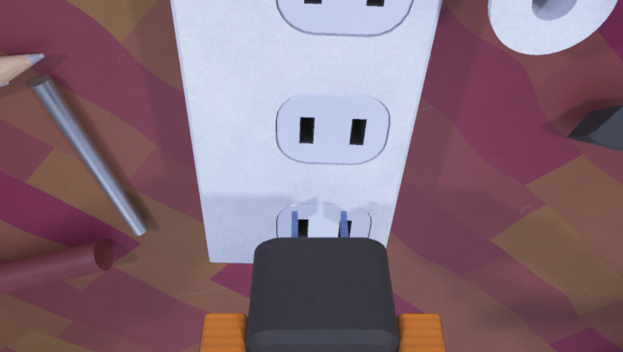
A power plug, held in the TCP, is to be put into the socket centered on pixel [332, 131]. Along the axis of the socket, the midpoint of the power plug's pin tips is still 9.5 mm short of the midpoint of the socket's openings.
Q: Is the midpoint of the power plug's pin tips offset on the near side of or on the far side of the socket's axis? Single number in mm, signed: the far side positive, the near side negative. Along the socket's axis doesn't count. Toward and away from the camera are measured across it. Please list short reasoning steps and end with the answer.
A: Tip at (319, 218), socket at (332, 131)
Gap along the axis ≈ 9.5 mm
Pushed straight in, it lands at (318, 192)
Its miss has a component of 60.3 px to the far side
Scale that way ≈ 2.78 px/mm
Offset = 60.3 / 2.78 = 21.7 mm
Answer: 21.7
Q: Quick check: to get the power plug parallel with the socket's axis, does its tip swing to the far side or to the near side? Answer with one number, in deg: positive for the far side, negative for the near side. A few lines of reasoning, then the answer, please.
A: If it were straight, the power plug would be seen about 49° from end-on
It's seen about 47° from end-on
Its rear end leans 49 - 47 = 2° to the near side, so its tip points to the far side
Answer: -2
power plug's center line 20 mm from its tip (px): (320, 280)
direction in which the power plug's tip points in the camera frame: [-0.01, -0.68, 0.74]
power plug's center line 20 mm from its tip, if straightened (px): (320, 281)
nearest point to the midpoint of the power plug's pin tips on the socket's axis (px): (333, 157)
